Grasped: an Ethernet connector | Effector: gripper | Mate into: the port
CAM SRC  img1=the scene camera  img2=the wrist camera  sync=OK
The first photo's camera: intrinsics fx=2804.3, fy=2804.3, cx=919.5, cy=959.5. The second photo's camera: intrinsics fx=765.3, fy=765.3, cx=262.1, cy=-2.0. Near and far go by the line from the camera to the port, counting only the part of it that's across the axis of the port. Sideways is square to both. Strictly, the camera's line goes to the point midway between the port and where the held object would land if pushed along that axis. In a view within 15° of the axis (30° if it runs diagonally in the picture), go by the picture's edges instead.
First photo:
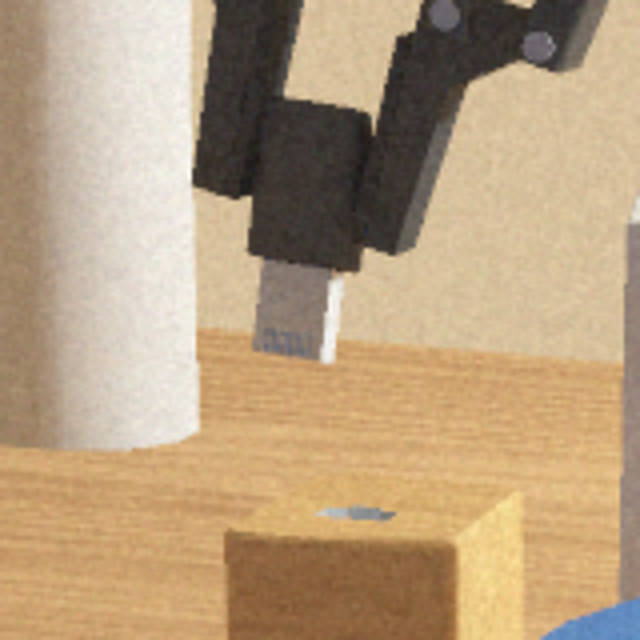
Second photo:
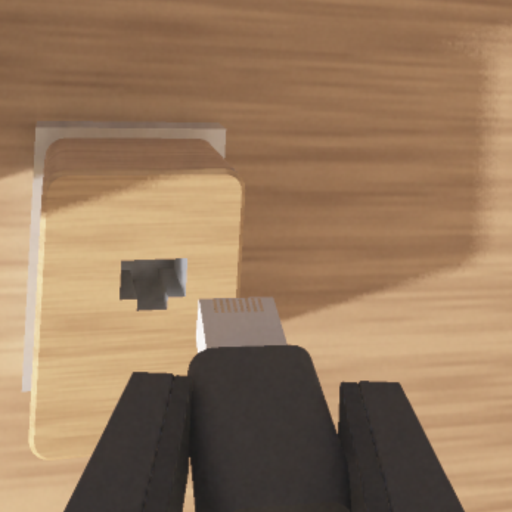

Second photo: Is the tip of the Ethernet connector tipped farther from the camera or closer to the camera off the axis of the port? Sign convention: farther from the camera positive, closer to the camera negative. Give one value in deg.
-8
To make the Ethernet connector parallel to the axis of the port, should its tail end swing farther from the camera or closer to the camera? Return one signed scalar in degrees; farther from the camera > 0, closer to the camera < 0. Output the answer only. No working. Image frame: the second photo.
-8
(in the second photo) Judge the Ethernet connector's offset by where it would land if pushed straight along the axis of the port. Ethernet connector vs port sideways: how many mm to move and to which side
9.9 mm, left
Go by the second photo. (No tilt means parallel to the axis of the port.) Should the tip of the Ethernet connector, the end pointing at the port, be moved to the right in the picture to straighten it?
No
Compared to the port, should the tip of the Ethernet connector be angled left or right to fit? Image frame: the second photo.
Left.
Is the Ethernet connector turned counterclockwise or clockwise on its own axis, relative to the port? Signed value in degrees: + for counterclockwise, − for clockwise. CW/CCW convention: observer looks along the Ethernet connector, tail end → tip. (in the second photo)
1
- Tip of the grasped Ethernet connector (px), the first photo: (292, 357)
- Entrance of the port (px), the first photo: (356, 514)
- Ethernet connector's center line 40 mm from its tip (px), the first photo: (322, 106)
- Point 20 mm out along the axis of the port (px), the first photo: (355, 394)
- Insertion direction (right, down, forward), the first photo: [-0.06, 0.93, 0.36]
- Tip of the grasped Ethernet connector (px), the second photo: (234, 316)
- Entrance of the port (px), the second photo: (153, 278)
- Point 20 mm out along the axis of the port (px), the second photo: (168, 325)
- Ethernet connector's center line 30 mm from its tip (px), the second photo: (267, 469)
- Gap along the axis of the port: 25.7 mm
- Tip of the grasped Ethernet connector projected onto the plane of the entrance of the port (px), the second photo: (204, 258)
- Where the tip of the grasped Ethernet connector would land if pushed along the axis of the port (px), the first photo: (295, 513)
